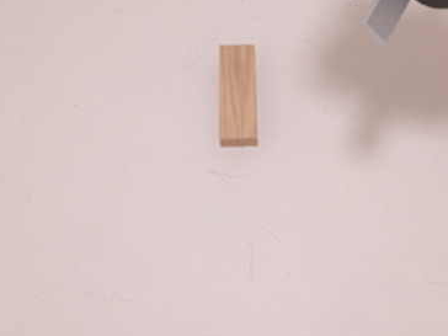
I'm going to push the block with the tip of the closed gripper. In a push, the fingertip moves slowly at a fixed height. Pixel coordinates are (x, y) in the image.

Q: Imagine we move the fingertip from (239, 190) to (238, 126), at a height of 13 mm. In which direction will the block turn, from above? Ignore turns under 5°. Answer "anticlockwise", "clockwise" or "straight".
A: straight
